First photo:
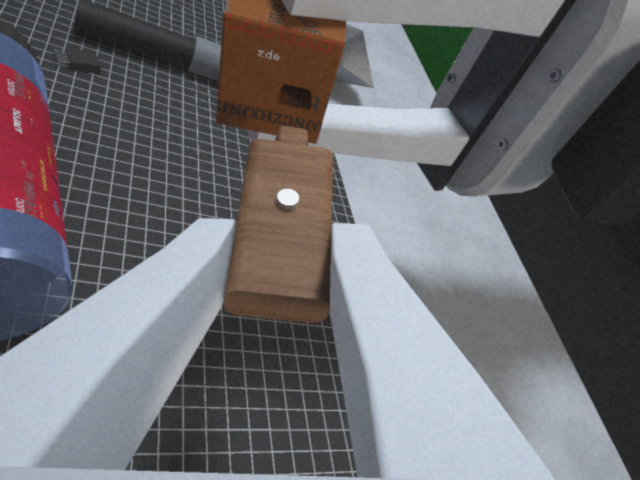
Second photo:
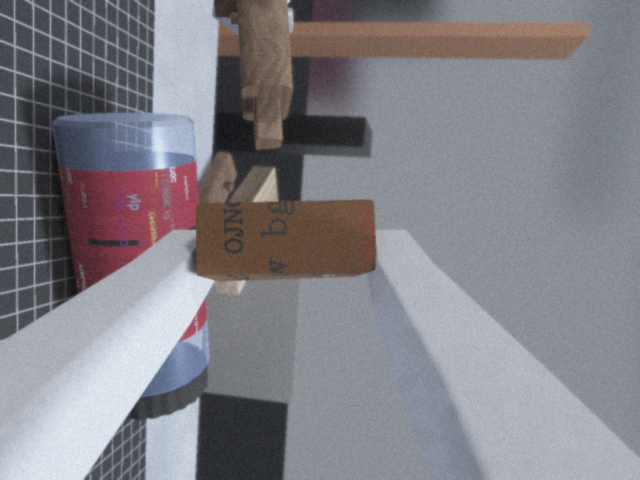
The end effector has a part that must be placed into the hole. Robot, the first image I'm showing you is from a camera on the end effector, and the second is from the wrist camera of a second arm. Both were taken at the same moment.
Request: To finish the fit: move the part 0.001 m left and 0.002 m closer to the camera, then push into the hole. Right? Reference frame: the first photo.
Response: Not yet. Turn the part 3° clockwise, as seen from its back end. Then make that move, and guide it straight in.
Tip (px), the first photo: (292, 135)
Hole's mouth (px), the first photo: (295, 97)
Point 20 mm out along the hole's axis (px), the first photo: (289, 138)
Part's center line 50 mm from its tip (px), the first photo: (279, 275)
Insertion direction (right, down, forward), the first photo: [0.05, -0.79, 0.61]
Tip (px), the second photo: (268, 143)
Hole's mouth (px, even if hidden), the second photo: (278, 209)
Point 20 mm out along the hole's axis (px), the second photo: (275, 129)
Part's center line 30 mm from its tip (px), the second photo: (262, 24)
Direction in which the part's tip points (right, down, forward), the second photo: [0.06, 1.00, -0.07]
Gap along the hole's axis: 0.016 m
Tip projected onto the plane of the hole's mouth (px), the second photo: (270, 208)
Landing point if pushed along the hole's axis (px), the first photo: (297, 102)
